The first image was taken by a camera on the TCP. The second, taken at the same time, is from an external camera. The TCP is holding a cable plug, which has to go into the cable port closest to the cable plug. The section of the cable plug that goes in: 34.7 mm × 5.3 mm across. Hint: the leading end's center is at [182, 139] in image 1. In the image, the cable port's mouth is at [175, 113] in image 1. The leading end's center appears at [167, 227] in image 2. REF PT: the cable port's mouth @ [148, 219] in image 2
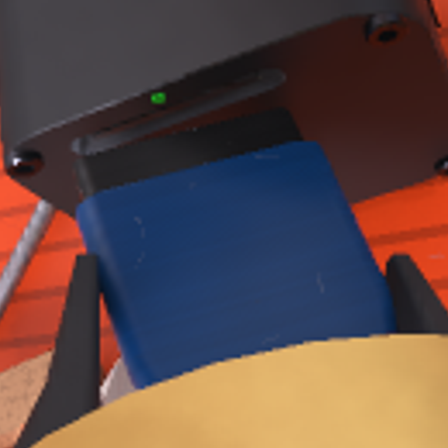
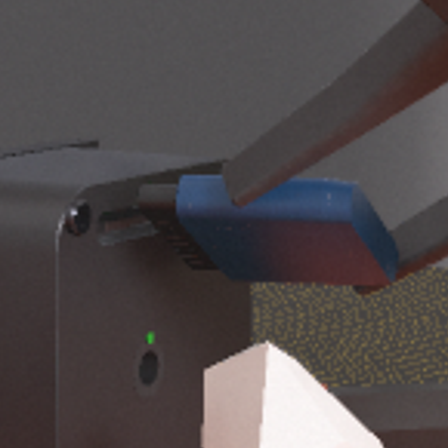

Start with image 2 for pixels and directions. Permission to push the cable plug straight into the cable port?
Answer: No. Swing the cable plug's back end 3° down in the image and 11° toward the camera, pivoting on its leading end. Roll it 29° counterclockwise, as seen from its back end. Shift the cable plug 1 mm up in the image. Then slide it straight in.
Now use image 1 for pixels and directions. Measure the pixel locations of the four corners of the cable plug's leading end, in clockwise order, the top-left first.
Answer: [72, 157], [289, 103], [285, 124], [73, 177]
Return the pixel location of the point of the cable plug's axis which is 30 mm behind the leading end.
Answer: [254, 313]
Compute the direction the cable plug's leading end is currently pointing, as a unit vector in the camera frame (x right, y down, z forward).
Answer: [-0.29, -0.83, 0.48]
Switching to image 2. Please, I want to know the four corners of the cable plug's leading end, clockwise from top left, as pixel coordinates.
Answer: [140, 179], [197, 247], [193, 272], [135, 207]
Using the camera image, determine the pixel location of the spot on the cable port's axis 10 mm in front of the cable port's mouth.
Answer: [195, 222]
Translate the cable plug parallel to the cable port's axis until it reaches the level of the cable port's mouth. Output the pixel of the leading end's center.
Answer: [148, 226]
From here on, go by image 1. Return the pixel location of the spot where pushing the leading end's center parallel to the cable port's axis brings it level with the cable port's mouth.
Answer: [178, 116]
